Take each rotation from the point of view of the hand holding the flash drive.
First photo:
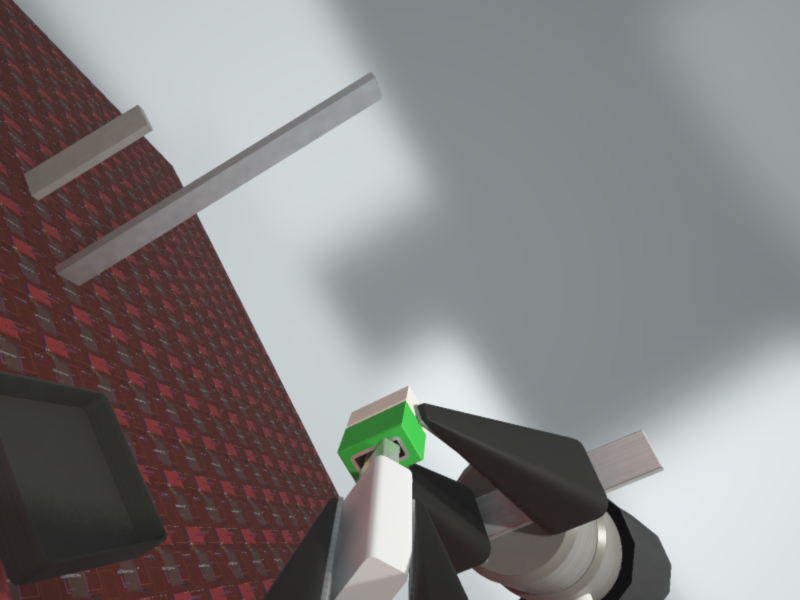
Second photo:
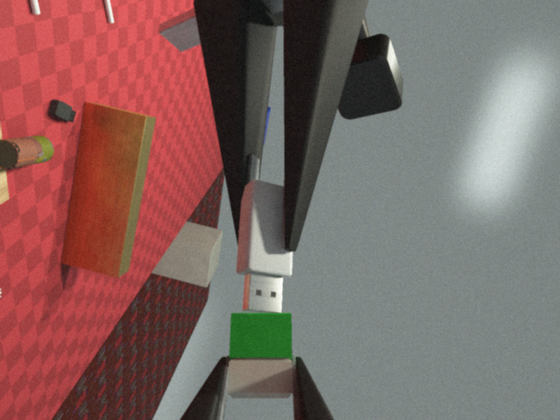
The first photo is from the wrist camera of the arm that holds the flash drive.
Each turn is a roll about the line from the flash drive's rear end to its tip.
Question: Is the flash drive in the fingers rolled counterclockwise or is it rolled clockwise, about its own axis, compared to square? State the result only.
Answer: Clockwise
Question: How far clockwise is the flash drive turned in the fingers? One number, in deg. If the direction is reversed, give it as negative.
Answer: 31
